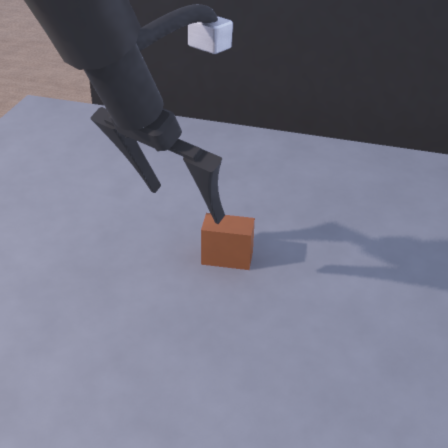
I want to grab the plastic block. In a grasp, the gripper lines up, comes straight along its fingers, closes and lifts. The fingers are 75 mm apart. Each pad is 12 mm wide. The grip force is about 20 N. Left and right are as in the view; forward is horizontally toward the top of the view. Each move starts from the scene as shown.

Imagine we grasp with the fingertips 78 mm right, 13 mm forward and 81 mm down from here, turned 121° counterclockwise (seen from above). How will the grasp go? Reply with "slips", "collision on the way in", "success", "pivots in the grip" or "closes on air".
collision on the way in

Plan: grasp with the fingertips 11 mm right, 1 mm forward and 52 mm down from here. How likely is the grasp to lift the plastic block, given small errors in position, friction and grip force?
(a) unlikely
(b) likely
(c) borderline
a

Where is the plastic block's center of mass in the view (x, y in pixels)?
[227, 241]
